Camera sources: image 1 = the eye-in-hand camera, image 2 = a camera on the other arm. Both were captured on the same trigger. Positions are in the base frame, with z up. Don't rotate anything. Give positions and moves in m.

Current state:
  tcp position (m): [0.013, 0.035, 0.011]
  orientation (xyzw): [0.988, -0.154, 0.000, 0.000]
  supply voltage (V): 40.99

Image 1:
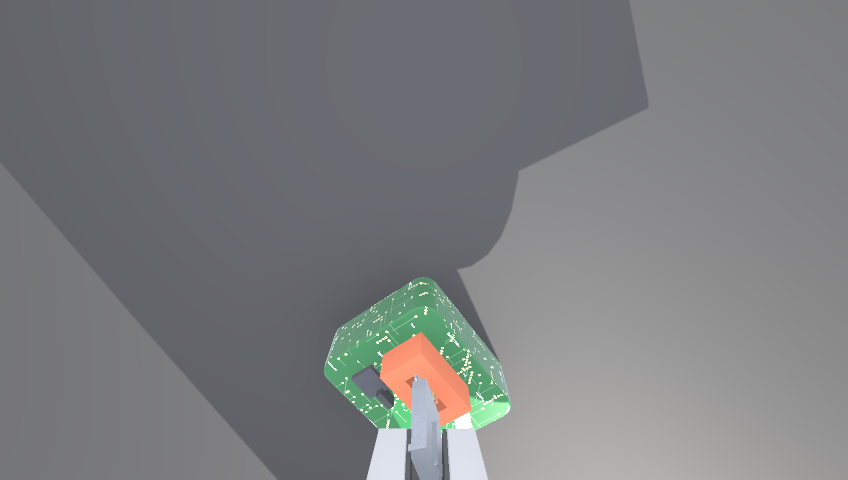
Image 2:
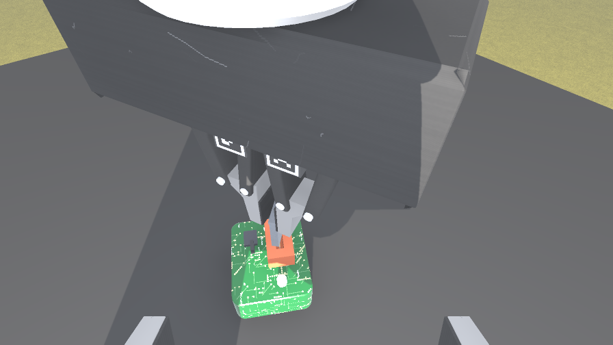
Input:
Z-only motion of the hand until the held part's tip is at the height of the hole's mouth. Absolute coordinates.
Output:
[0.013, 0.035, 0.009]
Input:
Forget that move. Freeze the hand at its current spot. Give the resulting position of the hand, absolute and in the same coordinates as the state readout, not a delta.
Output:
[0.013, 0.035, 0.011]
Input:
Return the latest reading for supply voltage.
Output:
40.99 V
